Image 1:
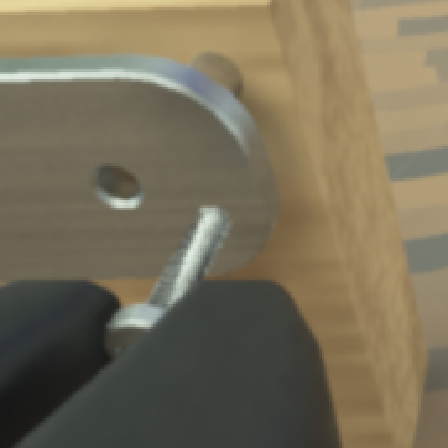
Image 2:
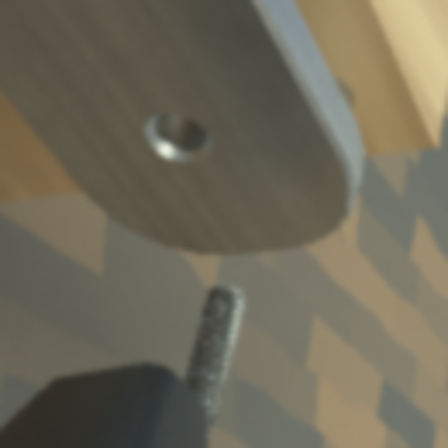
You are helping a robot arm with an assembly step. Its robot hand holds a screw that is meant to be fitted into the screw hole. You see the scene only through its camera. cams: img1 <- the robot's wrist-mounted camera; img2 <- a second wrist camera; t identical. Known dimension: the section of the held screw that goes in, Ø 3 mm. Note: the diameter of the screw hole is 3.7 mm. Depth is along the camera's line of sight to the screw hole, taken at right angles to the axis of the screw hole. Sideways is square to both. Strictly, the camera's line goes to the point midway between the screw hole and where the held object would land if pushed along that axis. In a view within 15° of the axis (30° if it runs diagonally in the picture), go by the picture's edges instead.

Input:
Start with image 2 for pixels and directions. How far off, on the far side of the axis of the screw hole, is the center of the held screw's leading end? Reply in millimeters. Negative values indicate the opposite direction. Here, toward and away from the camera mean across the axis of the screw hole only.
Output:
8.6
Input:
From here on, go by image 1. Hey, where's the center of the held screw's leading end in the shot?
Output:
(214, 220)
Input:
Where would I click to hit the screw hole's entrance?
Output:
(116, 186)
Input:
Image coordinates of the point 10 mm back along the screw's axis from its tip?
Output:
(174, 294)
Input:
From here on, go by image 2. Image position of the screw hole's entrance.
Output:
(178, 138)
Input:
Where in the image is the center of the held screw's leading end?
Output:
(227, 295)
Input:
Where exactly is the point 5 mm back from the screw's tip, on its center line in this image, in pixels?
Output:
(212, 351)
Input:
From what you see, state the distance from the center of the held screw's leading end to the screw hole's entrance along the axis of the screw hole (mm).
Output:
5.5
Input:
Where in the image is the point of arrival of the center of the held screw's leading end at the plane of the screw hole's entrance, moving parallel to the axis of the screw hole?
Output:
(243, 235)
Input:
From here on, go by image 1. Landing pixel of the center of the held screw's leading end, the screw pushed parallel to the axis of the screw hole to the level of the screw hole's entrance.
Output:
(233, 185)
